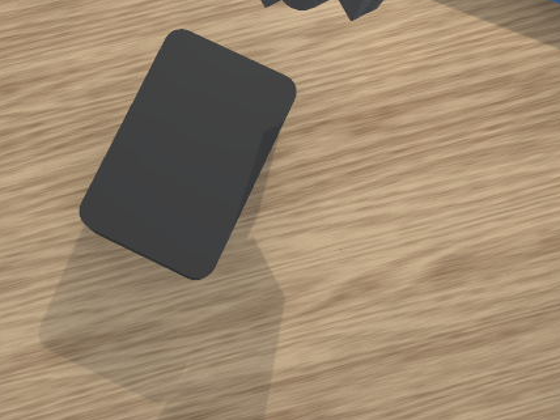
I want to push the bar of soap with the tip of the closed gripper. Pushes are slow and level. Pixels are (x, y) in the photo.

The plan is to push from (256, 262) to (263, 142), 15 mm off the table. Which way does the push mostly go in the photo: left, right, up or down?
up

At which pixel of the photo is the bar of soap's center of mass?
(188, 157)

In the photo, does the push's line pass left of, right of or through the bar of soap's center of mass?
Right of it

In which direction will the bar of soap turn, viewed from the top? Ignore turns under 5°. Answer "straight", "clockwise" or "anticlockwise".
anticlockwise
